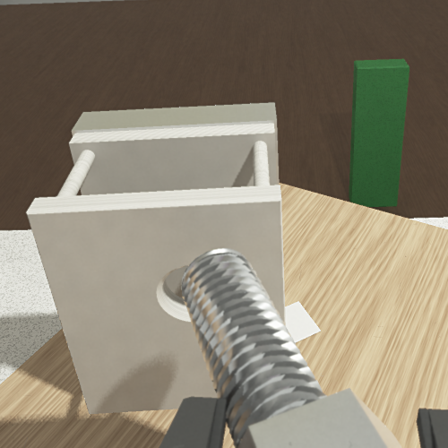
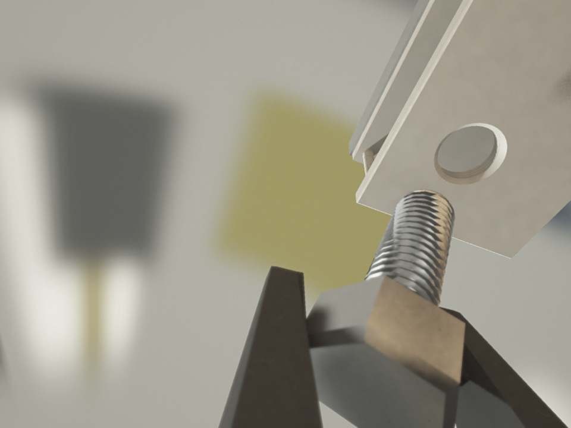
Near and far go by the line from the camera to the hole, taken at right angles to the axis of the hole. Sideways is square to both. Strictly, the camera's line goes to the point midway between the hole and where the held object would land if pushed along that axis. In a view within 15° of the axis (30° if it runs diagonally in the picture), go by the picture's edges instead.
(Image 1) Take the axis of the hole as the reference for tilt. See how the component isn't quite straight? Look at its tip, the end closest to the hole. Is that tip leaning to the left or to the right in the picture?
Left

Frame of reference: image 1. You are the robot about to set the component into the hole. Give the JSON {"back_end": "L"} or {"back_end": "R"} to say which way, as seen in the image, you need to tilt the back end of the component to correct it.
{"back_end": "L"}

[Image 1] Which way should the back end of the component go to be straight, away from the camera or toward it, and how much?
Away from the camera, 9 degrees.

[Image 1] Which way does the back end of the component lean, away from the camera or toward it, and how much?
Toward the camera, 9 degrees.

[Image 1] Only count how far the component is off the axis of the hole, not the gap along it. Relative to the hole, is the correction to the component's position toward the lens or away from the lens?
Away from the lens

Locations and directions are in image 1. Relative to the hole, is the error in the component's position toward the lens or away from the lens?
Toward the lens

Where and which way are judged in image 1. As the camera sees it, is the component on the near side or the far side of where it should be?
the near side

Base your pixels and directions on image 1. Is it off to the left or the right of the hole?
right
